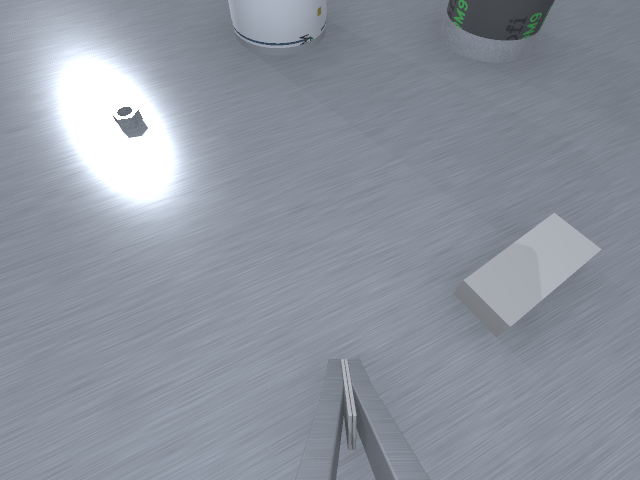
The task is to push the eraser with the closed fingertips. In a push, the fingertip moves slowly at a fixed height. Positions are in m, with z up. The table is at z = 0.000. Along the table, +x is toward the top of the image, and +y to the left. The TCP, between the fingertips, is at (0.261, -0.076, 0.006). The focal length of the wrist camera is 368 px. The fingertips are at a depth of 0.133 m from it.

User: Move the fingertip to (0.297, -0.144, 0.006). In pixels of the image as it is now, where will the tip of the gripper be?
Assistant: (506, 282)

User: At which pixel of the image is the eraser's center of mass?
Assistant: (526, 271)

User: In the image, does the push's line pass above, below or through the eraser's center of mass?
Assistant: Through it

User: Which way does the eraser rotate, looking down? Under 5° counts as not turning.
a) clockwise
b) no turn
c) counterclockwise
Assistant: b

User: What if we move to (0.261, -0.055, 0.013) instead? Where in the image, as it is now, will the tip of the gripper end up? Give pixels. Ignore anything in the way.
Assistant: (284, 368)

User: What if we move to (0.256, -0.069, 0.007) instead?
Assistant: (325, 386)
